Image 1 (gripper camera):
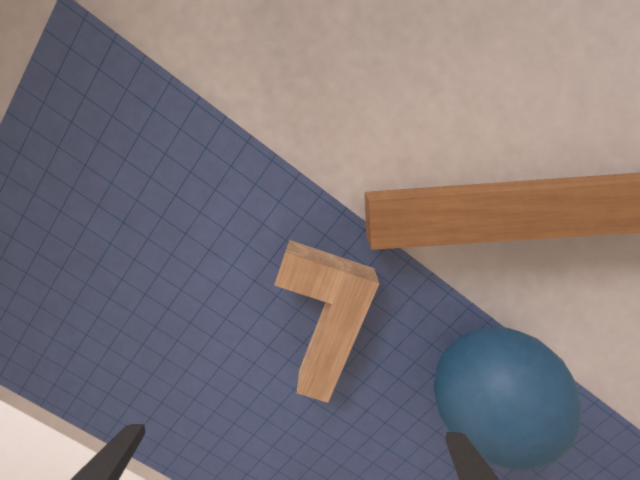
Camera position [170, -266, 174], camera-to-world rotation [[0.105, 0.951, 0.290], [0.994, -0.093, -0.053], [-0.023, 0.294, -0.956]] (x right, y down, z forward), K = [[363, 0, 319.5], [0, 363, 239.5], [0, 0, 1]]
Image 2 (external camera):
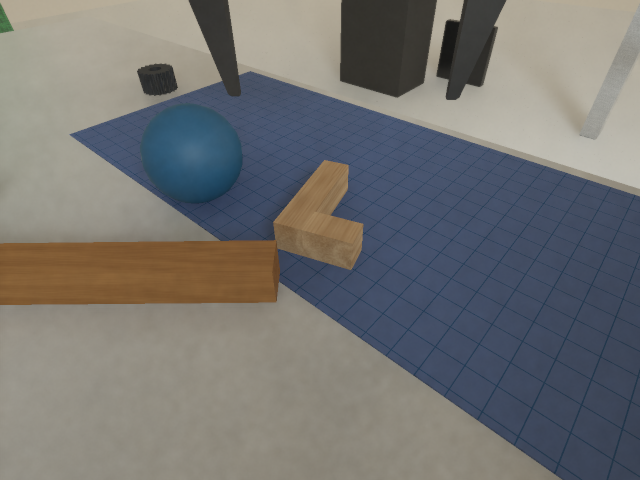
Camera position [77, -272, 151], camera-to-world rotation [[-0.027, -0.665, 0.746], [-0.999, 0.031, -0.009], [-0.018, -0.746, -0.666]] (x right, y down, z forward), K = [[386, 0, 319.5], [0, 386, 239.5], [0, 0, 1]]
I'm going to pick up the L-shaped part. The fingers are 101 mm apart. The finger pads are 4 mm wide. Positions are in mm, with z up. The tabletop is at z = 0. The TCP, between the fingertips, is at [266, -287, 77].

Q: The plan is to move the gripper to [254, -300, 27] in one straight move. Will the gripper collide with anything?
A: No

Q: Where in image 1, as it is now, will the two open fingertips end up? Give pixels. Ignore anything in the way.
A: [163, 324] and [382, 329]

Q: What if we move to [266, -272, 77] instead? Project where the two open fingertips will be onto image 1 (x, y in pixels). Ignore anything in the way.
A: [185, 426] and [489, 434]

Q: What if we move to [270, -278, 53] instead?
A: [197, 387] and [449, 393]

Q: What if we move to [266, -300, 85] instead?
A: [92, 451] and [411, 459]
